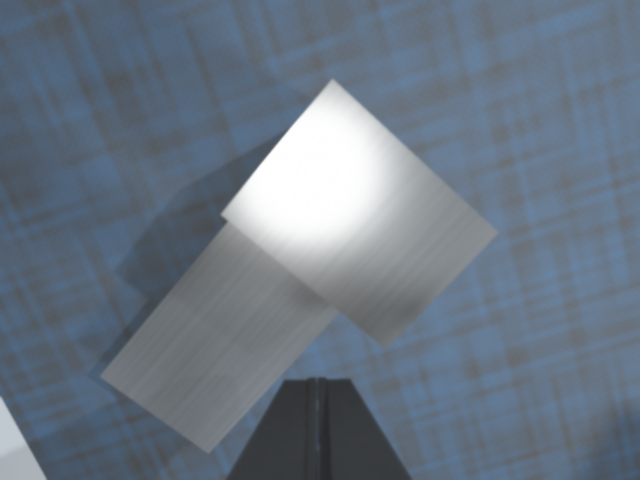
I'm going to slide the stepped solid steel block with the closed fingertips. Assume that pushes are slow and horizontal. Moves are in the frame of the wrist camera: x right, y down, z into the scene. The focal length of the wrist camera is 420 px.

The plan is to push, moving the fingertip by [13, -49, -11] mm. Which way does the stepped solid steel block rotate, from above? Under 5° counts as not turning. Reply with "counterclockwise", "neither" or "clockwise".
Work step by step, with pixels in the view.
The push goes from [317, 400] to [373, 200].
In the view, it goes mostly up.
The center of mass is at [300, 254]. Projected to the push's height, it's at [296, 289].
The push's line passes right of the center of mass.
Pushing up, right of the center of mass, turns it counterclockwise.
Answer: counterclockwise
